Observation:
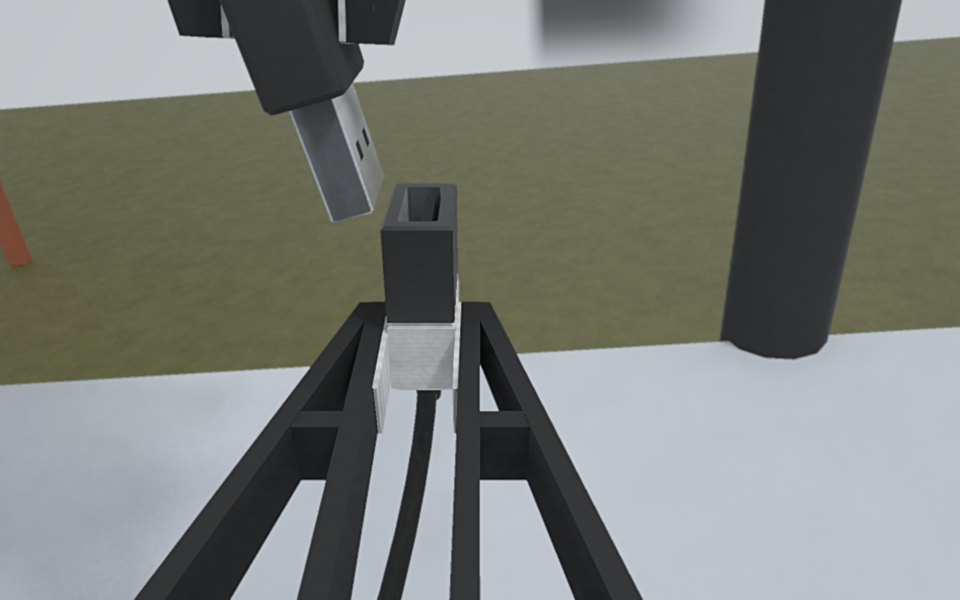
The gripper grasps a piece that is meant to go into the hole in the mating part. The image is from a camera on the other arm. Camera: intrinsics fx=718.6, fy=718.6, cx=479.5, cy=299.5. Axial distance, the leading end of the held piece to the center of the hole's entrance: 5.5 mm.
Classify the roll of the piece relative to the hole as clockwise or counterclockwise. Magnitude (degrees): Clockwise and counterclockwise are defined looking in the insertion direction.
counterclockwise, 2°
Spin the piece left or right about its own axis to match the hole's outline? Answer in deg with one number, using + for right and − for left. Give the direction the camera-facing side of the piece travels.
-2
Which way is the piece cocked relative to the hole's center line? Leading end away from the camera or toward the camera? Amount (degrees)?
toward, 3°
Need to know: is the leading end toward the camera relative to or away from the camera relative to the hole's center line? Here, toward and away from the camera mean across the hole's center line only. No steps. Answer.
toward
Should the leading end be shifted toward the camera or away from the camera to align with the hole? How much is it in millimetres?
away, 12.7 mm
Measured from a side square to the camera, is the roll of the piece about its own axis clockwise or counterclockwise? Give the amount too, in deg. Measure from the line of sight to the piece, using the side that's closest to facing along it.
clockwise, 13°
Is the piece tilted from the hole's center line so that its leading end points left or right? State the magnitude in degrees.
right, 15°
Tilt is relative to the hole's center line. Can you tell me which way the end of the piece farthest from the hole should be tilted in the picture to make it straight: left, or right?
Right
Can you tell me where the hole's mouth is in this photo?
(421, 203)
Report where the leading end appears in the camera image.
(360, 199)
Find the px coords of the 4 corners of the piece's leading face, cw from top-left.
(348, 187), (385, 177), (374, 213), (331, 224)
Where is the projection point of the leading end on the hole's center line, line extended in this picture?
(419, 161)
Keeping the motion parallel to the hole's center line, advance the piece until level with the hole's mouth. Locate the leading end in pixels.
(364, 246)
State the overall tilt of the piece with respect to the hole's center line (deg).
15°
